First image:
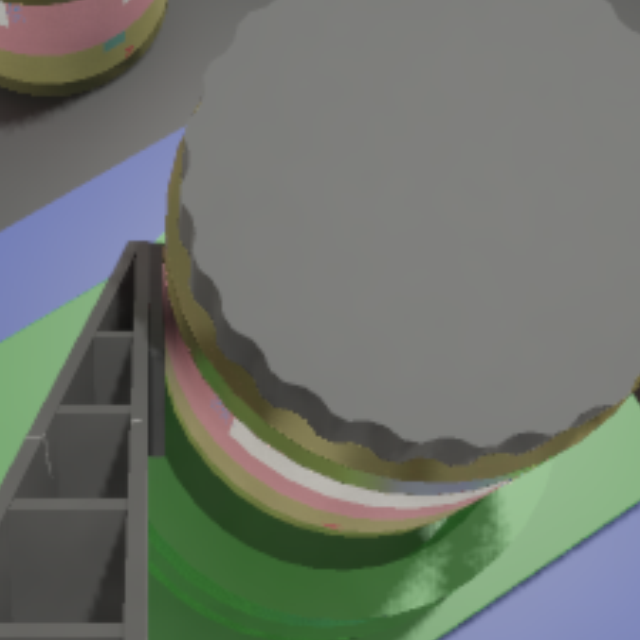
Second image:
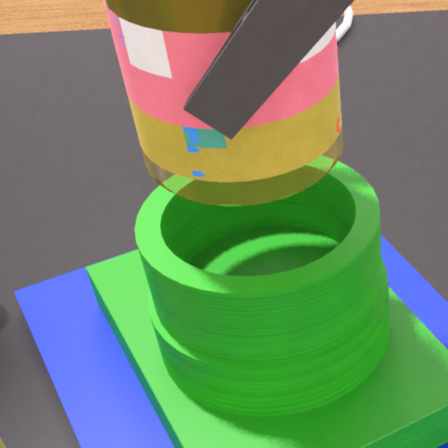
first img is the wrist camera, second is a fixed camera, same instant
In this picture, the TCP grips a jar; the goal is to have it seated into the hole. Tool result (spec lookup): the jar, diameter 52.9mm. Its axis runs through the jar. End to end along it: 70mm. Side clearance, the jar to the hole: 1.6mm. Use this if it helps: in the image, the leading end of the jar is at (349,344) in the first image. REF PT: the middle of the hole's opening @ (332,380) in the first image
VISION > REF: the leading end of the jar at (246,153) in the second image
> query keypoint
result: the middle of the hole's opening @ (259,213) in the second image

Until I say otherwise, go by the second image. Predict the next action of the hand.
It's lined up and straight, so push it straight in.
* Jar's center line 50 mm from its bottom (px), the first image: (412,239)
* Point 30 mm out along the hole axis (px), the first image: (360,335)
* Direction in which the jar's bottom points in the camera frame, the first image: [0.00, 0.35, 0.94]
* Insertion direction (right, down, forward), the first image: [-0.01, 0.35, 0.94]
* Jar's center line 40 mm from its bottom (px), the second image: (223,9)
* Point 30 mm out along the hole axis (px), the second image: (245,121)
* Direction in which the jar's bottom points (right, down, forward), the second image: [-0.01, 0.72, 0.69]
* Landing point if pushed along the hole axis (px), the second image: (255,213)
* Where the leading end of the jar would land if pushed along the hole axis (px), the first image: (331,373)
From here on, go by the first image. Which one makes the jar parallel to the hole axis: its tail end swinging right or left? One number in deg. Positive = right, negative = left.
0
